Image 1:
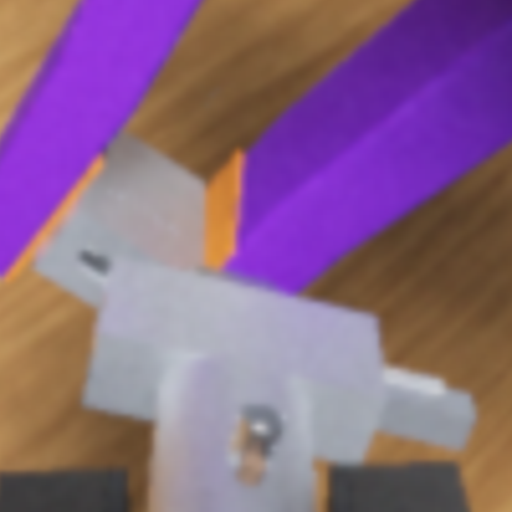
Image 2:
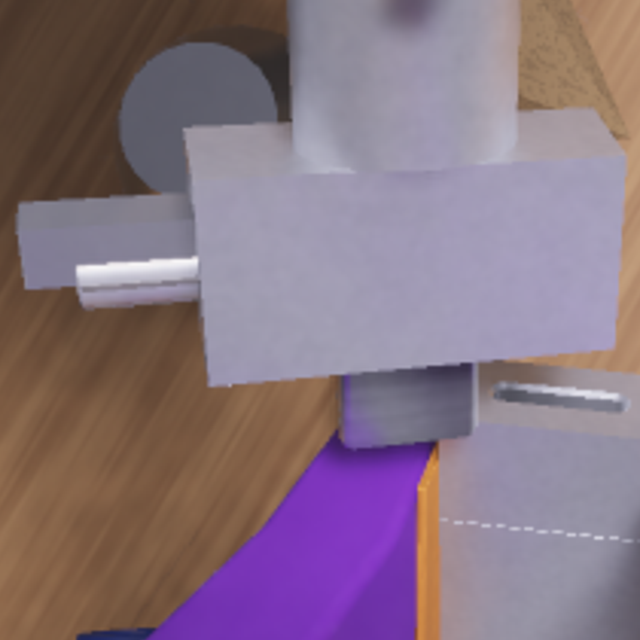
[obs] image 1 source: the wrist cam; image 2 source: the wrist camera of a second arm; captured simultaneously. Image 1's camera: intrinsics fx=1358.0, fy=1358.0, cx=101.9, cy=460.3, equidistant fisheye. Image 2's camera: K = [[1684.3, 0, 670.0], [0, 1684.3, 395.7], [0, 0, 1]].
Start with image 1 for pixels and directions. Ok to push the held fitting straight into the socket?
Not yet. Turn the held fitting 22.4 degrees clockwise, as seen from its rear end. Move the held fitting 10.3 mm left and 0.5 mm to the far side. Then push it straight in.
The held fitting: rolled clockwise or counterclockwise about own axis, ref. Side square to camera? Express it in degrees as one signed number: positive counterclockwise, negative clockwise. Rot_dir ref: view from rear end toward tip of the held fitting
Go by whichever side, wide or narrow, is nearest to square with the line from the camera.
-14.6
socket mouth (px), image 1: (119, 279)
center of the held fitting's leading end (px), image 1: (235, 279)
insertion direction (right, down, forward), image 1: [0.06, -0.58, 0.81]
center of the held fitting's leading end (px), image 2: (408, 437)
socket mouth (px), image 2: (559, 397)
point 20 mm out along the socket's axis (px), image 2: (571, 102)
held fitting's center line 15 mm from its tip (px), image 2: (406, 209)
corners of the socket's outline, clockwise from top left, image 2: (497, 383), (626, 397), (623, 411), (493, 397)
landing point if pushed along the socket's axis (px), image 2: (409, 440)
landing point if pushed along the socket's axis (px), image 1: (235, 278)
